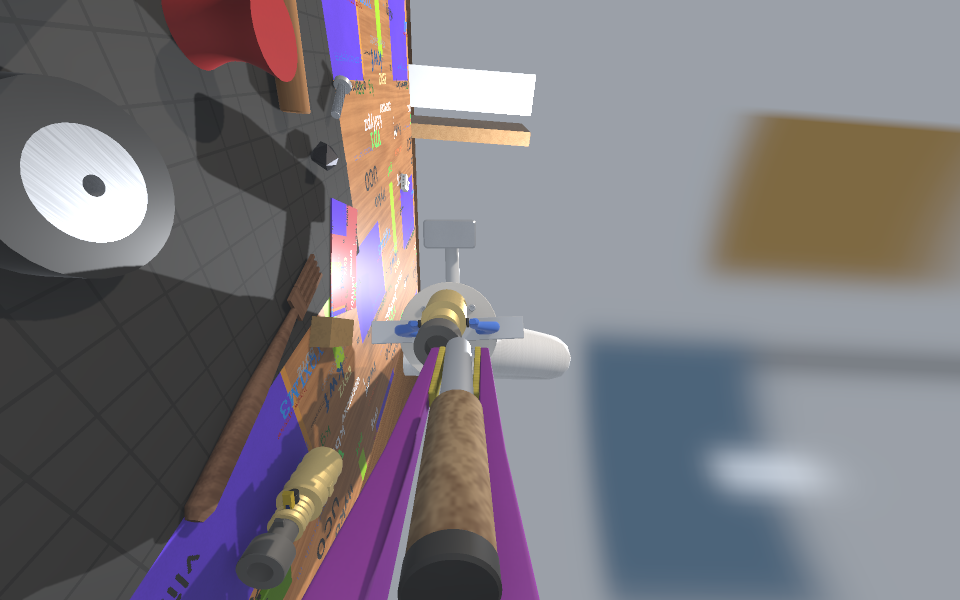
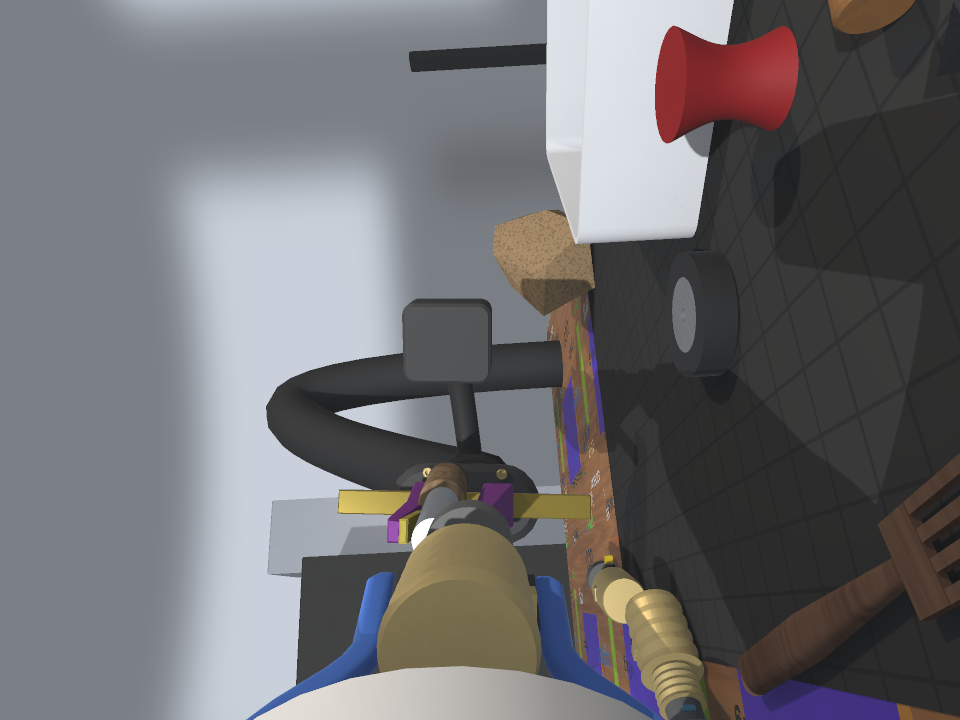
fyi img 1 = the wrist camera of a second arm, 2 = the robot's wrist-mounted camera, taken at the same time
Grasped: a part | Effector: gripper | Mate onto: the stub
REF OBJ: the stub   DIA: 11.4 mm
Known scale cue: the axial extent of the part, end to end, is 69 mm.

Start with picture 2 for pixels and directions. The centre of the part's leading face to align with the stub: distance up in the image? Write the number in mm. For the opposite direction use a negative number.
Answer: 0.1
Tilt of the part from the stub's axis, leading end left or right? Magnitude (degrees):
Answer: Right, 1°
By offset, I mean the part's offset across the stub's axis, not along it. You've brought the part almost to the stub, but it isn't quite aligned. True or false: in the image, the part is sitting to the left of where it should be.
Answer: False
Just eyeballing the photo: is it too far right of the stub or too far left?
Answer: It's too far right.
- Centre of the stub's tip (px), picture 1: (458, 348)
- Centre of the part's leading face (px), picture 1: (437, 347)
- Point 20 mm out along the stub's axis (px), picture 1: (458, 333)
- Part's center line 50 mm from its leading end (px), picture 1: (445, 315)
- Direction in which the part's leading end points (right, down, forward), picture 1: [0.03, 0.25, -0.97]
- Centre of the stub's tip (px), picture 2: (433, 540)
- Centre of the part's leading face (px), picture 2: (469, 542)
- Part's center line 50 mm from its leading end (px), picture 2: (462, 612)
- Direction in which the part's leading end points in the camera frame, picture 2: [0.01, 0.04, 1.00]
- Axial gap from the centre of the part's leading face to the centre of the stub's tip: 2.1 mm
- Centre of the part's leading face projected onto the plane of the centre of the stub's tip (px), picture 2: (469, 540)
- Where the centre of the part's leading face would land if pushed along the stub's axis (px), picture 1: (437, 349)
